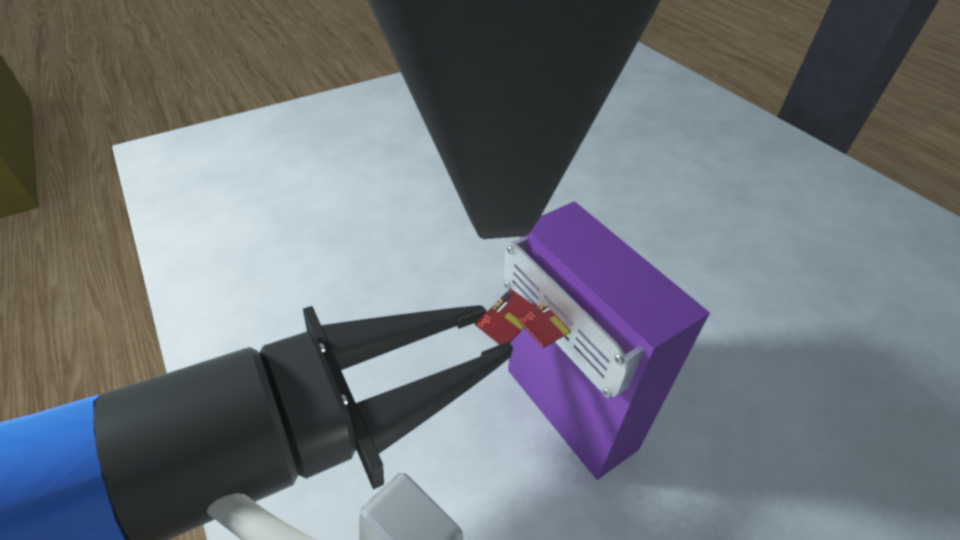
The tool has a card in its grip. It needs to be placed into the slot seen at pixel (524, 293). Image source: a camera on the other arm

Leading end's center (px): (525, 299)
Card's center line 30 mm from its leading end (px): (491, 333)
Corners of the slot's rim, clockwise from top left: (512, 279), (537, 305), (537, 308), (512, 282)
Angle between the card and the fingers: 25°
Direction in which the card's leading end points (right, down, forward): [0.69, -0.65, 0.30]
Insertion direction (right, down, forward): [0.83, -0.39, 0.39]
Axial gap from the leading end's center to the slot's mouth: 2.6 mm
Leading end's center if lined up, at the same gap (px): (521, 295)
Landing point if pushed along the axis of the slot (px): (528, 297)
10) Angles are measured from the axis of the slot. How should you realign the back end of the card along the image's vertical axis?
Tilt it up
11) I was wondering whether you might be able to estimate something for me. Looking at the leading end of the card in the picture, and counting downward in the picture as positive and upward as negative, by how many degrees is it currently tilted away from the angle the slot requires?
-17°
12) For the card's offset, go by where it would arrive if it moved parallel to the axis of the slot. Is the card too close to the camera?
Yes.
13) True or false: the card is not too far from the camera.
True
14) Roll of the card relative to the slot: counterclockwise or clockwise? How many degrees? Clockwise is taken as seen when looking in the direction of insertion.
0°
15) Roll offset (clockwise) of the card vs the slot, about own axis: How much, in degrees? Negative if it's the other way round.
0
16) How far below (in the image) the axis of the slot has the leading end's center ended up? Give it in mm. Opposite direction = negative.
+3.4
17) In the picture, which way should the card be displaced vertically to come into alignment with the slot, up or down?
Up
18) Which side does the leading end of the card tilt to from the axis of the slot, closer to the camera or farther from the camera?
Closer
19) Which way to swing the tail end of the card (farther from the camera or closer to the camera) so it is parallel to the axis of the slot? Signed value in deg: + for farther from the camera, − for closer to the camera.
-6
